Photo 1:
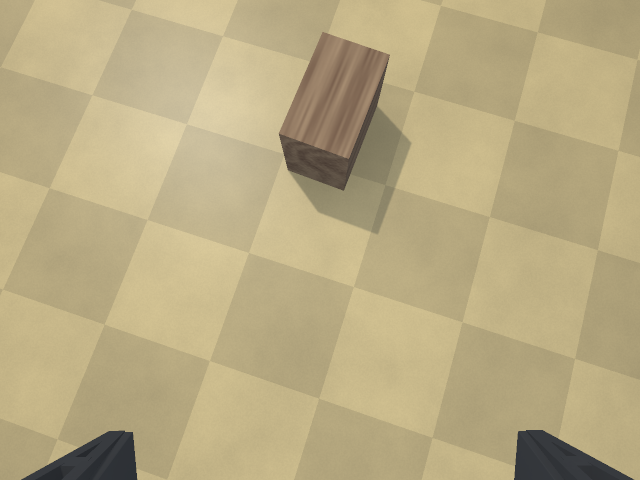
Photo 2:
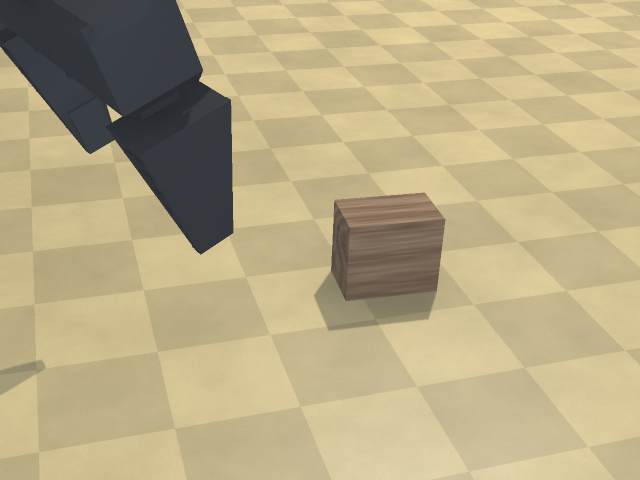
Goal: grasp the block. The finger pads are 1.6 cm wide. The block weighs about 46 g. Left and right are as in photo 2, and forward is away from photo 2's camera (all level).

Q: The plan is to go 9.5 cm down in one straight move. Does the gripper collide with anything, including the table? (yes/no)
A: yes
